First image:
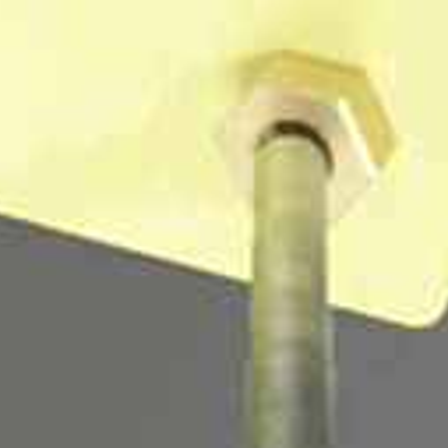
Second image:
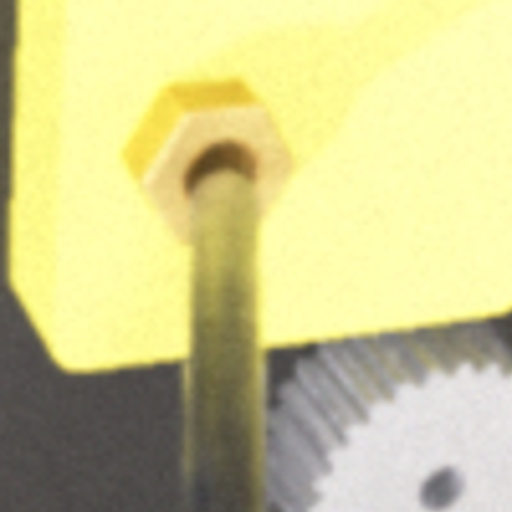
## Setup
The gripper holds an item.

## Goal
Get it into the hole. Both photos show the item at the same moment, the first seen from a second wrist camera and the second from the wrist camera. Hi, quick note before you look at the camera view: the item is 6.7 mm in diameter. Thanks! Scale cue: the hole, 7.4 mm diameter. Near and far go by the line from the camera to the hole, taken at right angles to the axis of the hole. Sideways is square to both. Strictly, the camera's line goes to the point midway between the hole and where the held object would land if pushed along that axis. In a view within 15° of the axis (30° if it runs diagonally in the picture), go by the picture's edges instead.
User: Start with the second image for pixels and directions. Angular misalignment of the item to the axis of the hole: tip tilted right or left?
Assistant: Right

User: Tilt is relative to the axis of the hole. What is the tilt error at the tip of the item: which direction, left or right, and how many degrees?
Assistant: Right, 17.8°

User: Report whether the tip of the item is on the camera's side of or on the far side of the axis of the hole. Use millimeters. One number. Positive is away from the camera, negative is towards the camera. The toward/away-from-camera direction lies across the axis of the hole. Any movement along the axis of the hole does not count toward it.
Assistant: 0.1

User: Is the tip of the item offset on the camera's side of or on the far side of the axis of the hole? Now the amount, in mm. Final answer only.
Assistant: 0.1 mm to the far side
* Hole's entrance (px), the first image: (292, 157)
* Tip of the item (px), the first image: (290, 168)
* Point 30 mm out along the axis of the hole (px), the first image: (163, 327)
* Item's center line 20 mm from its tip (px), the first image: (290, 285)
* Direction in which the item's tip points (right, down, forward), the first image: [0.00, -0.41, 0.91]
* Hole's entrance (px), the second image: (222, 177)
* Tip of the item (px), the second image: (225, 202)
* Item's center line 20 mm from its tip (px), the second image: (225, 315)
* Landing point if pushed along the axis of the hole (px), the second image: (212, 187)
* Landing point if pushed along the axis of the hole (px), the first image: (303, 151)
